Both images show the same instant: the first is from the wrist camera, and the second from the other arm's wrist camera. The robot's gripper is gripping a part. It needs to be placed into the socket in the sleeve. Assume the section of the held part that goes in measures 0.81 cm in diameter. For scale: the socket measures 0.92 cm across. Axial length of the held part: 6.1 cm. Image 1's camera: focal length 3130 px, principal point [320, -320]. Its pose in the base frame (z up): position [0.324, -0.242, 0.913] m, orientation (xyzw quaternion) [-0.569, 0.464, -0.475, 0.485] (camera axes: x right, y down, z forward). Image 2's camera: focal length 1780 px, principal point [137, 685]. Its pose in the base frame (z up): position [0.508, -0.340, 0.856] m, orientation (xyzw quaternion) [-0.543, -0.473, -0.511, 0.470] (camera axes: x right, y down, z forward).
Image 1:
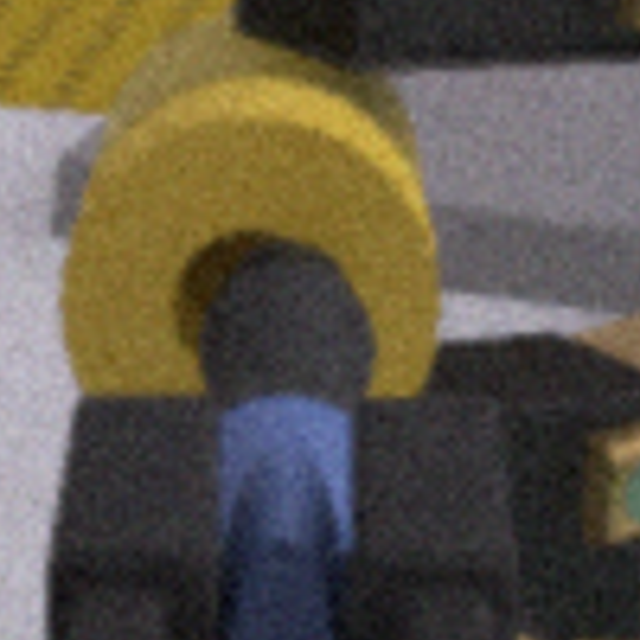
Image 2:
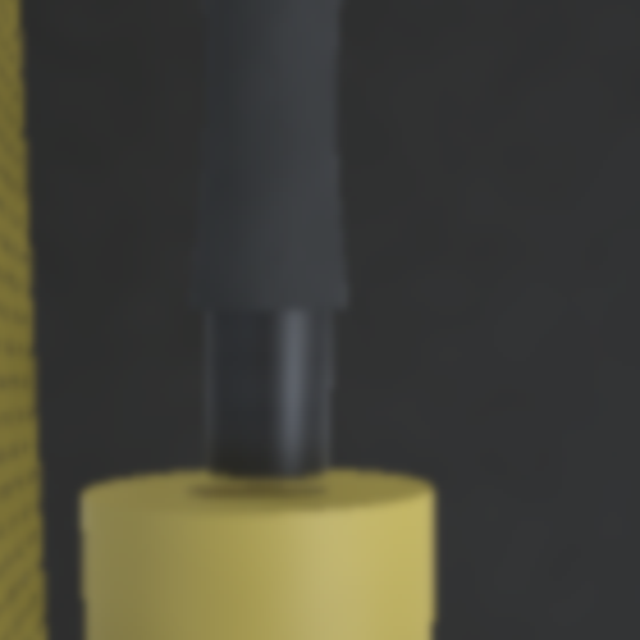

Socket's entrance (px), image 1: [250, 305]
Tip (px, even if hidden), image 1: [287, 305]
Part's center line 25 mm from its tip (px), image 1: [285, 424]
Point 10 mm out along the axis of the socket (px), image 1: [247, 352]
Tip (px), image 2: [266, 473]
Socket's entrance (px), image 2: [256, 489]
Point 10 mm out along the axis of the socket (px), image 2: [254, 336]
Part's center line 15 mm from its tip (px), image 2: [269, 236]
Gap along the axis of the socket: 1 mm
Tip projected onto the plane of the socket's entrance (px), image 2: [266, 493]
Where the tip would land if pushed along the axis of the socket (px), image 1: [288, 299]
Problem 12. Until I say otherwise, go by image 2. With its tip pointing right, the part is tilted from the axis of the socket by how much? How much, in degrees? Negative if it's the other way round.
-1
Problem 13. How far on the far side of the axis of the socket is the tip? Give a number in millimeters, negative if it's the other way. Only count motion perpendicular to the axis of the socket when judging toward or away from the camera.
-2
